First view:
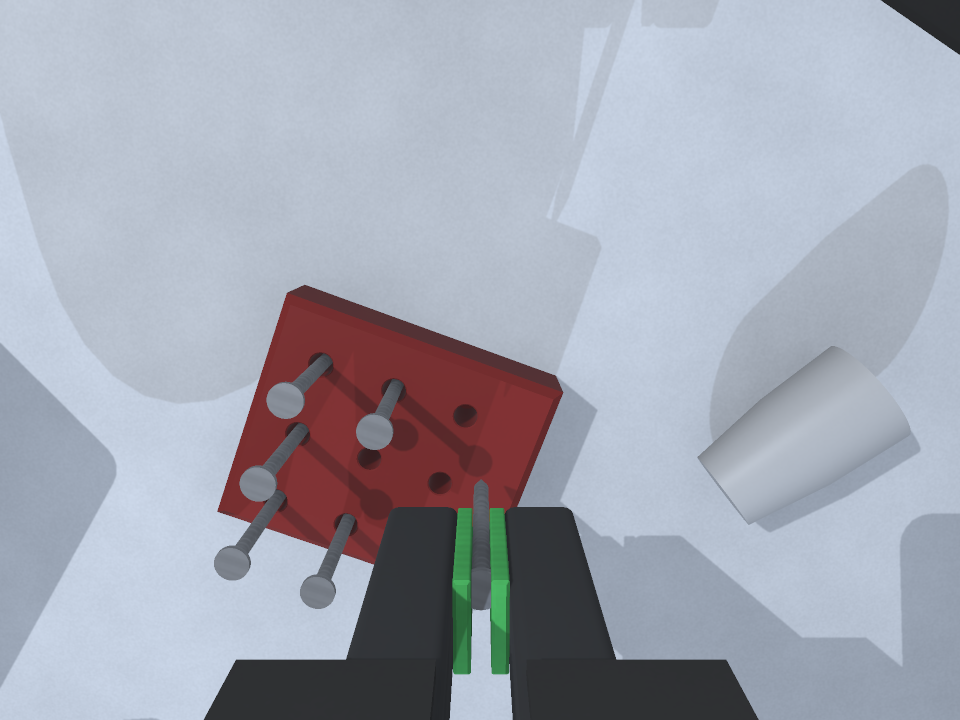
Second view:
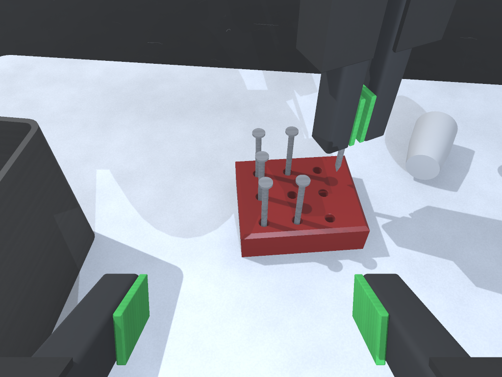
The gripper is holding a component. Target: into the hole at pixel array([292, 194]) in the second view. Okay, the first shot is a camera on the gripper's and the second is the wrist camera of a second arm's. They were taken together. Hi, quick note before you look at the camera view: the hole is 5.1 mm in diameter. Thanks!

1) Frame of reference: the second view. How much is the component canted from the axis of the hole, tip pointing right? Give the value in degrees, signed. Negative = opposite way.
0
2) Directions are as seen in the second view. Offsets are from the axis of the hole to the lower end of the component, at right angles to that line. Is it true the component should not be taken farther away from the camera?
Yes
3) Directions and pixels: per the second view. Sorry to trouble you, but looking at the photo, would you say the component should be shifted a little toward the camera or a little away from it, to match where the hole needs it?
toward
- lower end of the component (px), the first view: [481, 480]
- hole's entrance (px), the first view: [369, 459]
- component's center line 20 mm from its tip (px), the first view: [481, 521]
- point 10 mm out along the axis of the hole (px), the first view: [362, 475]
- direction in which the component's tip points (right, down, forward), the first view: [0.00, -0.20, 0.98]
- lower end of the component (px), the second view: [336, 171]
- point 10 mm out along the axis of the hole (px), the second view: [293, 181]
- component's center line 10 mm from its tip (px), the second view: [339, 157]
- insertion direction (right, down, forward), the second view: [0.00, 0.66, 0.75]
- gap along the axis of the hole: 8 mm
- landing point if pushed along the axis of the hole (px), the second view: [334, 182]
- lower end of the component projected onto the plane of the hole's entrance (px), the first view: [481, 466]
